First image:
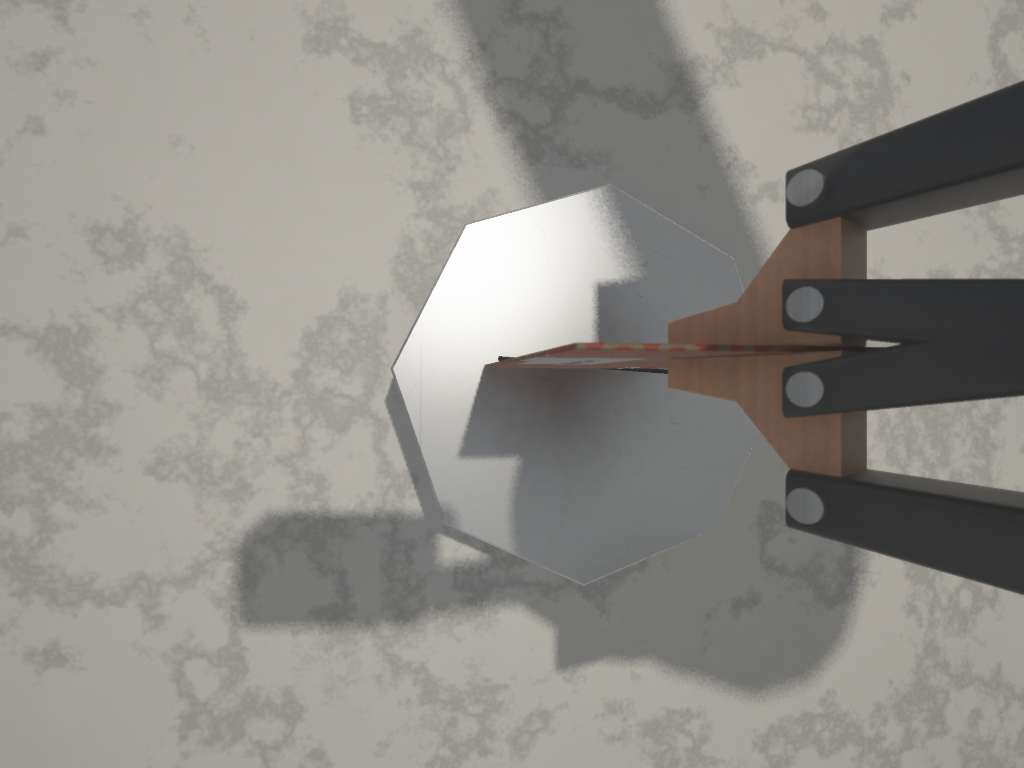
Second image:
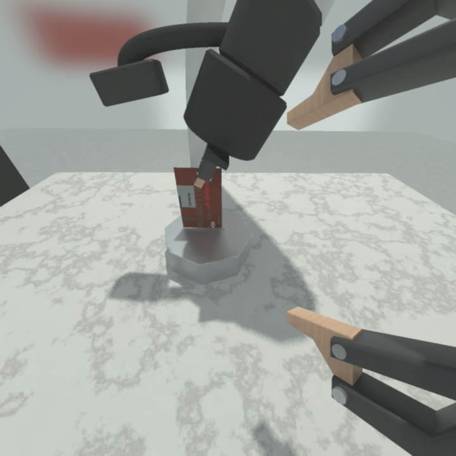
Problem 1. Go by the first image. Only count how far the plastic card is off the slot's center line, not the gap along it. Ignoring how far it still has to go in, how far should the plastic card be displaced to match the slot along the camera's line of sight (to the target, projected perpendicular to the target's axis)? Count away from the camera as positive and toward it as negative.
+4.4 mm
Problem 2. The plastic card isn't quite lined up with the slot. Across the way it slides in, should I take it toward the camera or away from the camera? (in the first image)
away
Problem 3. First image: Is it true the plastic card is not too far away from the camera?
Yes
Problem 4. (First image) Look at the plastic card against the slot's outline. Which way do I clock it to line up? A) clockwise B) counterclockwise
A
